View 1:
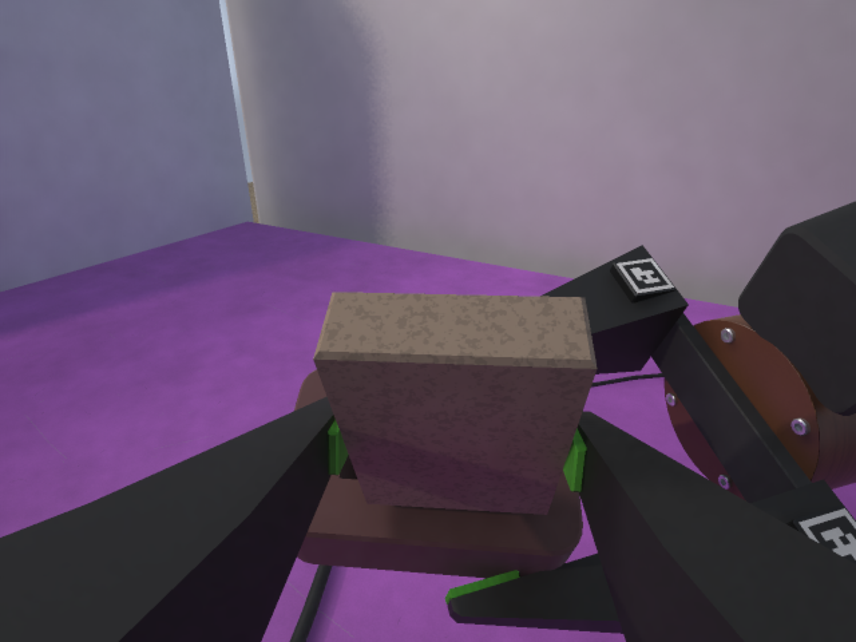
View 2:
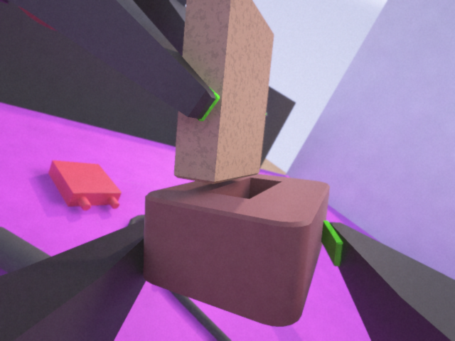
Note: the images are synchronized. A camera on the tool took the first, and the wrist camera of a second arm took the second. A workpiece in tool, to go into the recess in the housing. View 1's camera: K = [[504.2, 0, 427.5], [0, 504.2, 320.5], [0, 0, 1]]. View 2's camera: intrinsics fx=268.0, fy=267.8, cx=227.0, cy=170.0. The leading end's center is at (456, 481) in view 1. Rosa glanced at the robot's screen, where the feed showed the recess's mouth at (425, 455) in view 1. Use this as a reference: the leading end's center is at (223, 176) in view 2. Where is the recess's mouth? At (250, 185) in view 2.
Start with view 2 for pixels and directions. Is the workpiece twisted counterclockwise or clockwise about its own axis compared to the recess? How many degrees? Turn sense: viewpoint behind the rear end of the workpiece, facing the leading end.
0°
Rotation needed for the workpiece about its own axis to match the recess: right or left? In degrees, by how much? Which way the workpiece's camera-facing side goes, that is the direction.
0°
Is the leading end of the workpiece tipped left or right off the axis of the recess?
left
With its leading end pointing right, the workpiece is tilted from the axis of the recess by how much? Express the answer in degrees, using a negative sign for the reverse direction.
-2
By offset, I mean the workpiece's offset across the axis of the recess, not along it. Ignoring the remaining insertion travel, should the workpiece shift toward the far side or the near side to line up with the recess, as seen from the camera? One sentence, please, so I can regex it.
It should shift toward the far side.
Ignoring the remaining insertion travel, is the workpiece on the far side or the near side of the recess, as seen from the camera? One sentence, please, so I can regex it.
It is on the near side.
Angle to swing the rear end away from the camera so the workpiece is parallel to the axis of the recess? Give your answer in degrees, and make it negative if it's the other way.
-1
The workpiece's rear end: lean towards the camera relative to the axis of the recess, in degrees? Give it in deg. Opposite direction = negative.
-1
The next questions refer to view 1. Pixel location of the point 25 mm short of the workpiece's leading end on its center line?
(455, 431)
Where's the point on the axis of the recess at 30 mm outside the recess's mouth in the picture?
(422, 396)
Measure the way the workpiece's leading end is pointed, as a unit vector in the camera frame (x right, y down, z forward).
[0.05, 0.66, 0.75]
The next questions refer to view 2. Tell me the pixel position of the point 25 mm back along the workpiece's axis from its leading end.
(229, 108)
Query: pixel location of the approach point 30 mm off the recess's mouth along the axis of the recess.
(256, 108)
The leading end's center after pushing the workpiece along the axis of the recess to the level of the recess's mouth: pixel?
(222, 186)
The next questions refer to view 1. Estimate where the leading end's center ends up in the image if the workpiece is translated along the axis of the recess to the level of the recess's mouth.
(456, 487)
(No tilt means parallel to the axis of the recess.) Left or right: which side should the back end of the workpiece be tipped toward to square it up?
Right
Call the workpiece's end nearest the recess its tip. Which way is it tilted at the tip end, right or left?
right
